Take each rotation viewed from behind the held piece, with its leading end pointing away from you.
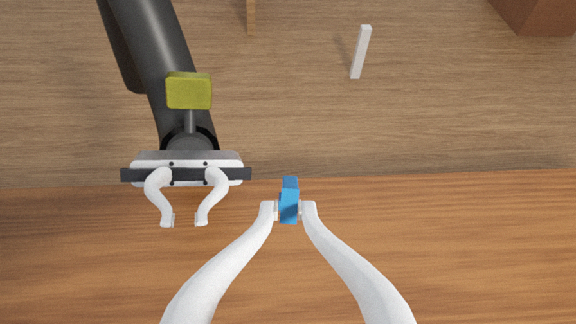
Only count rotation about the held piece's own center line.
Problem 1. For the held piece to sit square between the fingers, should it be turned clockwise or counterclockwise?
Counterclockwise
